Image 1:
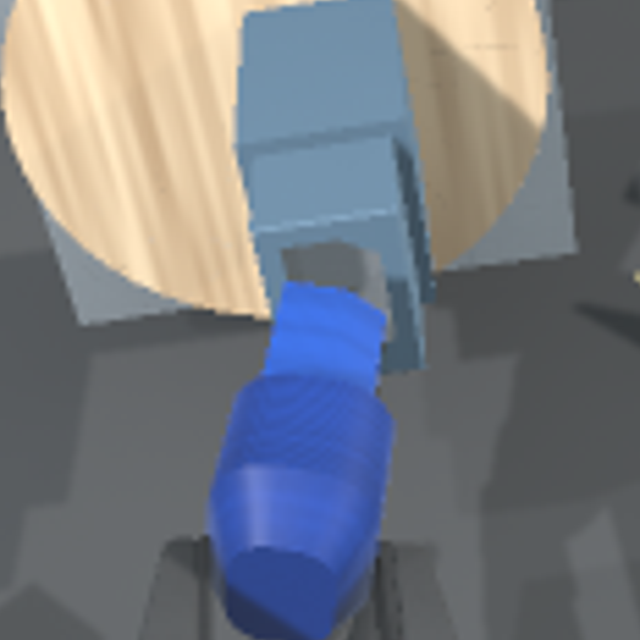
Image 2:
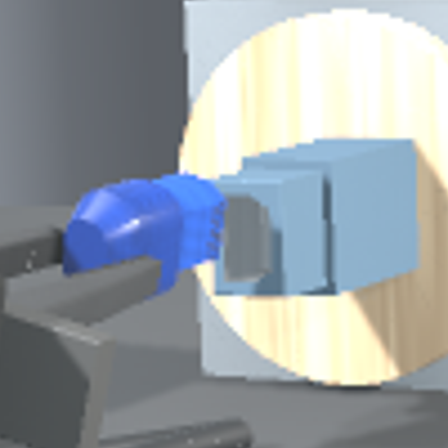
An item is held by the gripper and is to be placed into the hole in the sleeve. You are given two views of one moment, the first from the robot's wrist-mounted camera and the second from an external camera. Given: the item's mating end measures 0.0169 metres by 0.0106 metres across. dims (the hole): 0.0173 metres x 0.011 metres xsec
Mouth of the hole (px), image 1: (340, 303)
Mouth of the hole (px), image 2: (246, 239)
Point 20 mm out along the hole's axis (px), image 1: (343, 414)

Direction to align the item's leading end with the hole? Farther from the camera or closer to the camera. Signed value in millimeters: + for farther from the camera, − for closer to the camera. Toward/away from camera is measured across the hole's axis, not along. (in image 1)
+5.8

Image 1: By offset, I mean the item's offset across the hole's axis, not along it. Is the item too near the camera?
Yes
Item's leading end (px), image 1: (331, 347)
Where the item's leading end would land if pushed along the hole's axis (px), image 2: (244, 209)
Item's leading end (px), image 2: (202, 220)
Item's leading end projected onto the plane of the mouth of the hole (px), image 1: (329, 261)

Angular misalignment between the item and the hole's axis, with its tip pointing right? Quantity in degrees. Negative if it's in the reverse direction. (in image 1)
+8.4

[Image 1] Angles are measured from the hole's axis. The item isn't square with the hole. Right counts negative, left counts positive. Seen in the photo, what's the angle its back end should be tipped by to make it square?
-8.4°

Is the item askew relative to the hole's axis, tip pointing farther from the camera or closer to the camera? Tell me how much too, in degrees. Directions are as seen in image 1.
Closer, 4.7°

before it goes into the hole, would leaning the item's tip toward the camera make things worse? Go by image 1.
yes

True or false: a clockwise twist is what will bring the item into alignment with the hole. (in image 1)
False

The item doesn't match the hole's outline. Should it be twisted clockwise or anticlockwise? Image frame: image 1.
anticlockwise
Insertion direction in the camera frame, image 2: [0.46, -0.25, 0.85]
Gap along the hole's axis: 16.0 mm
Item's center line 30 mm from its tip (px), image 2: (98, 252)
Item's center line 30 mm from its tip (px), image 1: (287, 565)
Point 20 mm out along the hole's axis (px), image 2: (194, 254)
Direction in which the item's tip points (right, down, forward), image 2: [0.59, -0.29, 0.75]

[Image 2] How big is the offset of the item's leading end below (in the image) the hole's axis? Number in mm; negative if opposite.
-5.7
